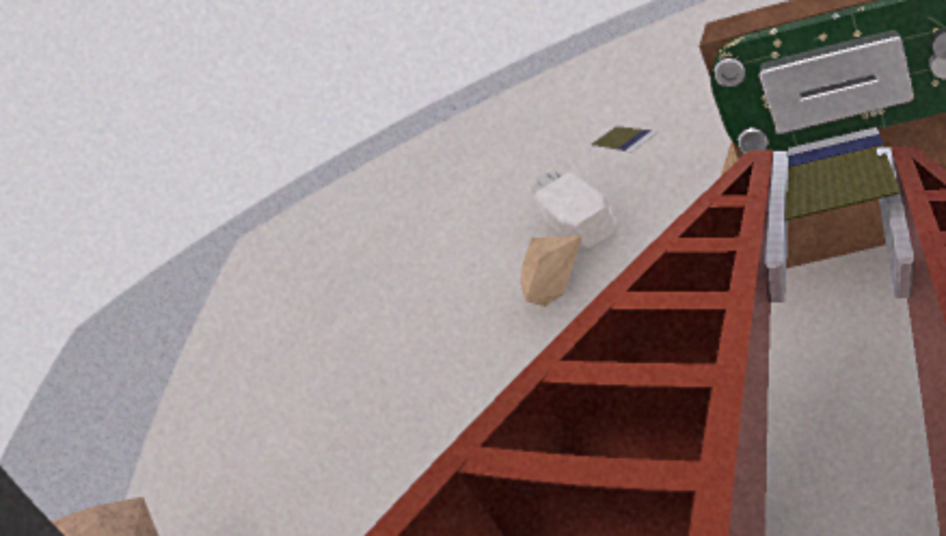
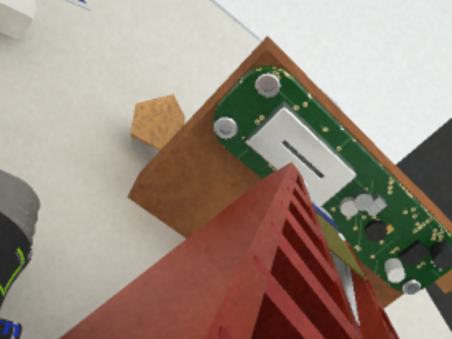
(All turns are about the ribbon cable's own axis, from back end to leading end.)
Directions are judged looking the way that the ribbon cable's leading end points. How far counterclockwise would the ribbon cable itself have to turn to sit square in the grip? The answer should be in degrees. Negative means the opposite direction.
-12
